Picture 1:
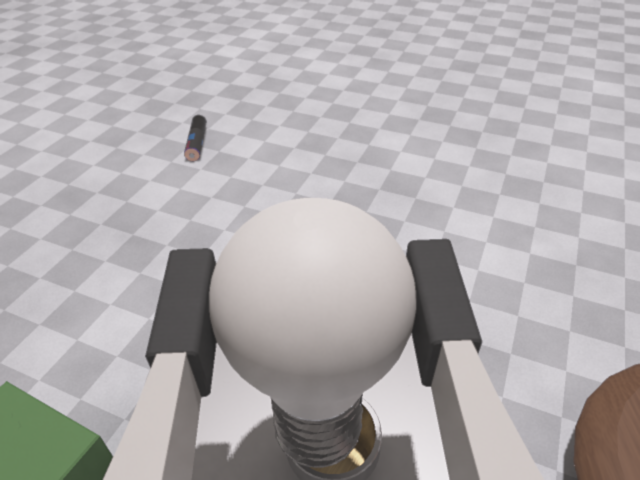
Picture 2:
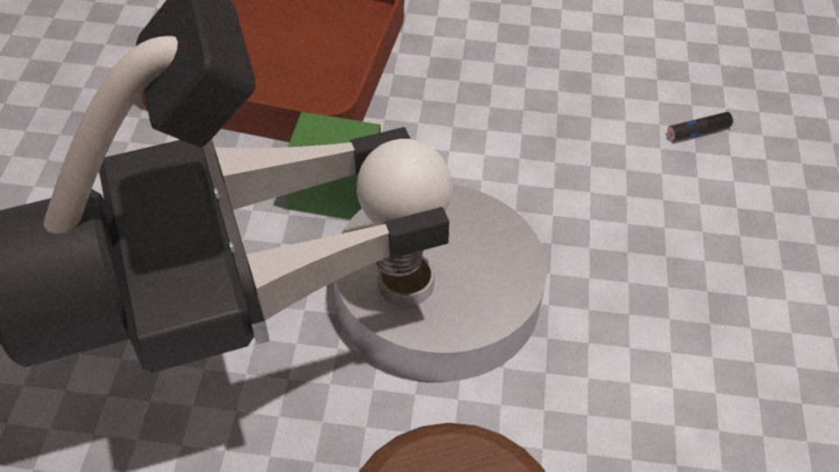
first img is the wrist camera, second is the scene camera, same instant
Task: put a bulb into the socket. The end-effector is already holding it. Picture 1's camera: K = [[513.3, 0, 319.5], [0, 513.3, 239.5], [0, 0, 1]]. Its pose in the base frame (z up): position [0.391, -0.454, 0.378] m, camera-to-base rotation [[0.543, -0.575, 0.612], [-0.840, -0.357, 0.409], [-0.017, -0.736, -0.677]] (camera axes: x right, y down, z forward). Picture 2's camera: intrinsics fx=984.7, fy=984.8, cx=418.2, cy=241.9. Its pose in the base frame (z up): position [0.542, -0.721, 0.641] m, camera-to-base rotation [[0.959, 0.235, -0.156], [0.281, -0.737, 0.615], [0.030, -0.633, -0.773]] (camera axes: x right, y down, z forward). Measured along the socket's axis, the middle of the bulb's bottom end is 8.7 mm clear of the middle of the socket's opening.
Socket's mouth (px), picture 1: [332, 430]
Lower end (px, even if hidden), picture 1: [318, 427]
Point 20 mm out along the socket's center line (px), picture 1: [332, 396]
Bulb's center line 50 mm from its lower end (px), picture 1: [313, 314]
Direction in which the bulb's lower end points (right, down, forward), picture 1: [0.02, 0.77, 0.64]
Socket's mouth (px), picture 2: [406, 273]
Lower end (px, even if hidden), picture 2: [398, 258]
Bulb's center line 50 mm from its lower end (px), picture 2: [403, 193]
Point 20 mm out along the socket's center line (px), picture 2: [406, 250]
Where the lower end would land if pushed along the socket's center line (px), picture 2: [397, 268]
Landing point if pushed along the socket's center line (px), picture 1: [318, 441]
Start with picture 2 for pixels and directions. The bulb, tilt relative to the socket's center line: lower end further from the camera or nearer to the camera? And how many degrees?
Nearer, 1°
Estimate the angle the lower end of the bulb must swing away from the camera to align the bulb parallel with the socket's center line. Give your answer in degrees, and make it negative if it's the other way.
1
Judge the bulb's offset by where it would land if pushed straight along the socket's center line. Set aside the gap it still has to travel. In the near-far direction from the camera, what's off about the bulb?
It's too far from the camera.
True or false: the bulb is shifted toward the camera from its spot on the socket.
False
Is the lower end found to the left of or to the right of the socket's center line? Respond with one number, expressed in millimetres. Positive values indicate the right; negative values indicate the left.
-5
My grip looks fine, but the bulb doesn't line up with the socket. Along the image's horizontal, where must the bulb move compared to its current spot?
To the right of it.
